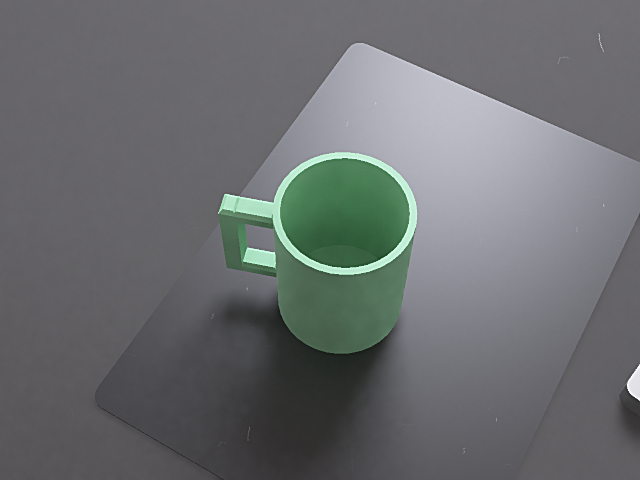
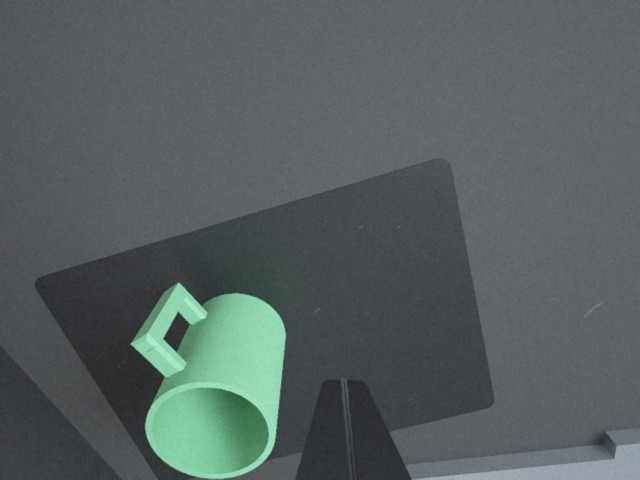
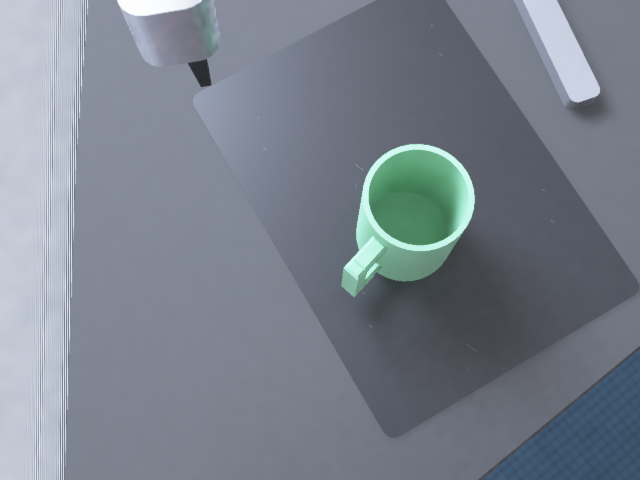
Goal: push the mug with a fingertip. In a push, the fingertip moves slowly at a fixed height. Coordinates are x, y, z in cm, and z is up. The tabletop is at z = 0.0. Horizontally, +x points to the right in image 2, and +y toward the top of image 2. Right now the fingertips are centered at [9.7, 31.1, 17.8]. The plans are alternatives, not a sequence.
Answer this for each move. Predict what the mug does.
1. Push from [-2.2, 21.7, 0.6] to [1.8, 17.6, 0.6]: It slides, and turns counterclockwise by about 55° (seen from above).
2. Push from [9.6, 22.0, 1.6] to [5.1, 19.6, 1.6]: It slides, and turns clockwise by about 25° (seen from above).
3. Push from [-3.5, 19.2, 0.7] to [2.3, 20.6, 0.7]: It slides along with almost no turn.
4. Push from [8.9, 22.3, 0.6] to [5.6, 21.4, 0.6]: It slides along with almost no turn.
